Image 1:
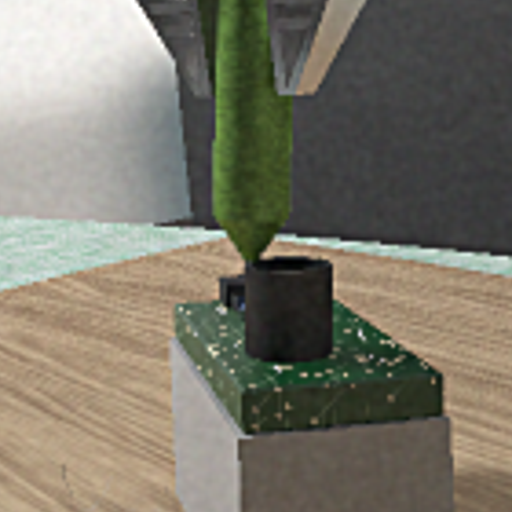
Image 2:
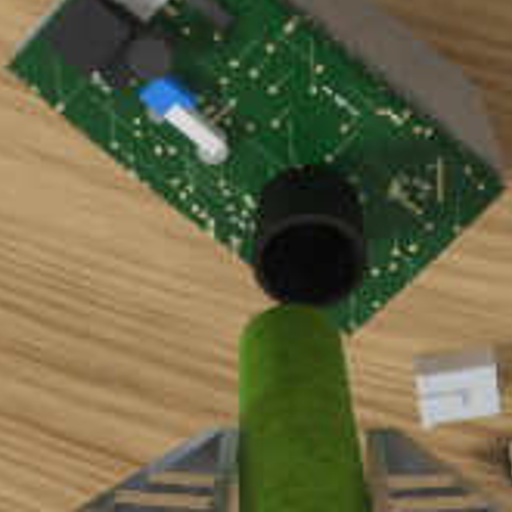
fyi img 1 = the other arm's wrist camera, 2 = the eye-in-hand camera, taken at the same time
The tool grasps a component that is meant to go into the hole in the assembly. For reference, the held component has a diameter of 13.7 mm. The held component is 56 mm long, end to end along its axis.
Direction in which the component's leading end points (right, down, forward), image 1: [-0.03, 0.94, 0.35]
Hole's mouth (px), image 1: (288, 263)
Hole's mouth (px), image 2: (310, 263)

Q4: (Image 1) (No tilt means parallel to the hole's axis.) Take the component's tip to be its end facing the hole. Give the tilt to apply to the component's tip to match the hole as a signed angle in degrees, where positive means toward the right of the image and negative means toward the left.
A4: +2°
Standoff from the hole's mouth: 2 mm

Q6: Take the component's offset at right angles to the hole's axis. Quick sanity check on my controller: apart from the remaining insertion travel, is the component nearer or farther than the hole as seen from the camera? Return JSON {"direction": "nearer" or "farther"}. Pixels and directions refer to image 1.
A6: {"direction": "nearer"}
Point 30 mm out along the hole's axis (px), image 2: (314, 387)
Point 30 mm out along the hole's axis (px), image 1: (286, 102)
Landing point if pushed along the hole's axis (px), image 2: (288, 307)
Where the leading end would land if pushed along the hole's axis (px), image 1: (250, 268)
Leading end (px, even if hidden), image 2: (288, 313)
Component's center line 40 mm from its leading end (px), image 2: (302, 496)
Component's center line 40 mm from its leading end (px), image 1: (256, 39)
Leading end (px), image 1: (250, 260)
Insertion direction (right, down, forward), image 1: [0.01, 0.94, 0.34]

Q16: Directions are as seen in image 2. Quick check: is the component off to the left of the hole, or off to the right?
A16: It's off to the left.

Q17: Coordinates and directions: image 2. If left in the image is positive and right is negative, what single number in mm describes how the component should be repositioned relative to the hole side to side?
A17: -3 mm
